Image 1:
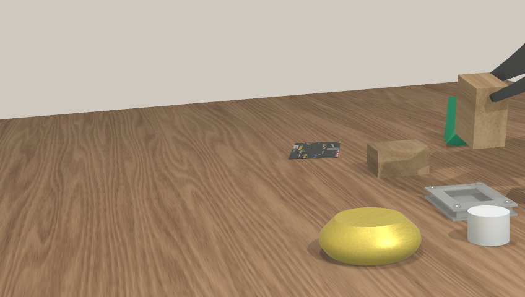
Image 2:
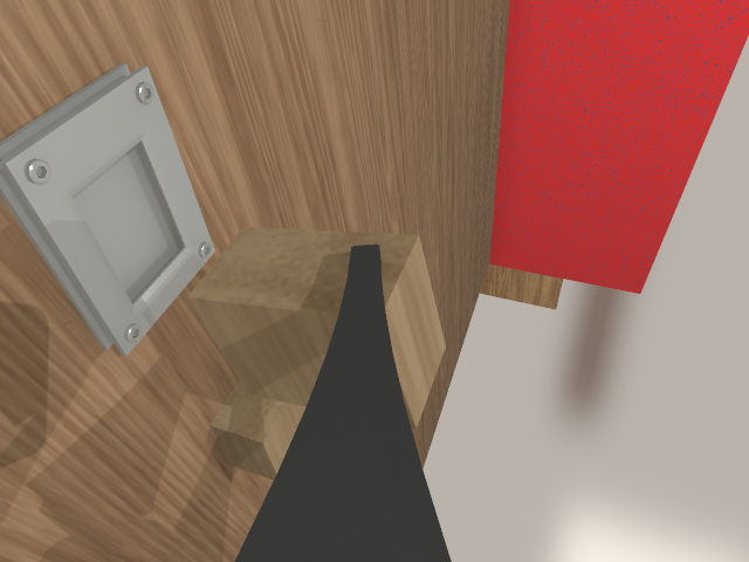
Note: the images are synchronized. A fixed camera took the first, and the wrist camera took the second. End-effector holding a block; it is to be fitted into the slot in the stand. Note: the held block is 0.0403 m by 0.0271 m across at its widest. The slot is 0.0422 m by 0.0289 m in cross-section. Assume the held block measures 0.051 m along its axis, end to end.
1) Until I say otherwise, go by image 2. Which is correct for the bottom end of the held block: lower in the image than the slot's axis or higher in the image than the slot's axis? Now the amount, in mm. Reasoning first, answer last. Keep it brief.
Leading end at [247, 313], slot at [139, 226]
Gap along the axis ≈ 43.4 mm
Pushed straight in, it lands at [124, 281]
Its miss has a component of 57.7 px toward the bottom of the picture
Scale that way ≈ 3.29 px/mm
Offset = 57.7 / 3.29 = 17.5 mm
Answer: Lower, 17.5 mm
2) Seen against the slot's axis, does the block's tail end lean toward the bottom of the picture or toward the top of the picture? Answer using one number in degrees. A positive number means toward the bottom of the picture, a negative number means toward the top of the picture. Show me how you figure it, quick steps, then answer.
Leading end at [247, 313]
50 mm back along its center line: [414, 335]
If it were straight, that would be at [417, 357]
The difference has a component of 22.3 px toward the top of the picture
At about 4.07 px/mm, that's 22.3 / 4.07 = 5.5 mm
Its tail end leans asin(5.5 / 50) = 6° that way, so its leading end points toward the bottom of the picture
Answer: -6
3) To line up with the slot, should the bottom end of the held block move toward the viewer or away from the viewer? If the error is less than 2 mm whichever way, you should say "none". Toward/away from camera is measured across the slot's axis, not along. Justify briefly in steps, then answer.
Image 2: leading end at [247, 313], slot at [139, 226]
Image 1: leading end at [479, 139], slot at [467, 194]
Let g be the gap along the axis, d the offset away from image 2's camera, and s the offset downward in image 2
s ≈ 17.5 mm
In image 2 it looks 31.7 mm out along the axis: 0.75 g + 0.66 d - 0.04 s = 31.7
In image 1 it looks 9.1 mm across the axis (right is positive): -0.87 d + 0.5 s = 9.1
Solving: g = 43.6 mm, d = -0.4 mm
Answer: none
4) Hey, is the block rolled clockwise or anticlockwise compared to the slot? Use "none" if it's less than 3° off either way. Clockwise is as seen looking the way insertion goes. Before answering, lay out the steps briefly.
Across its leading end, its midline runs from [221, 350] to [270, 280]
Matched to the slot, that would run from [221, 350] to [270, 281]
So it's rolled about 1° anticlockwise
Answer: none
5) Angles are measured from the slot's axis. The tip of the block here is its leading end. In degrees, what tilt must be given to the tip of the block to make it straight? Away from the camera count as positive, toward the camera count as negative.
-8°
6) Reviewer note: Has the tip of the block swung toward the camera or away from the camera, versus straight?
The tip has swung 8° away from the camera.
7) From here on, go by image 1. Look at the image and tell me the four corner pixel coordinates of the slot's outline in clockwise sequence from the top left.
[442, 189], [475, 186], [494, 199], [459, 202]
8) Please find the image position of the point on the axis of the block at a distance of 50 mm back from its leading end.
[483, 81]
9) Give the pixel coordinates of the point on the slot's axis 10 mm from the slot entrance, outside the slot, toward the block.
[467, 182]
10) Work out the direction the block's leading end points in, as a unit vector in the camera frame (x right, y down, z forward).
[0.03, 0.93, 0.36]
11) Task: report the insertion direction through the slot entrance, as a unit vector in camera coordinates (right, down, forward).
[0.05, 0.98, 0.20]
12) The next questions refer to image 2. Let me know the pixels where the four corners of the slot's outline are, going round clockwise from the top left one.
[75, 197], [144, 140], [188, 247], [135, 306]
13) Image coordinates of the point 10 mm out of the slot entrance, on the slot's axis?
[166, 231]
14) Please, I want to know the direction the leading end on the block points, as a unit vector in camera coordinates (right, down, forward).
[-0.90, -0.08, 0.42]
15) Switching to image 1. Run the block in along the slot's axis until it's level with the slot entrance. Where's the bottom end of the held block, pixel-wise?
[478, 189]
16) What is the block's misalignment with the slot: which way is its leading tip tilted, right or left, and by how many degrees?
Left, 4 degrees
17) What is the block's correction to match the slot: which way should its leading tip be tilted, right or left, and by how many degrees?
Right, 4 degrees
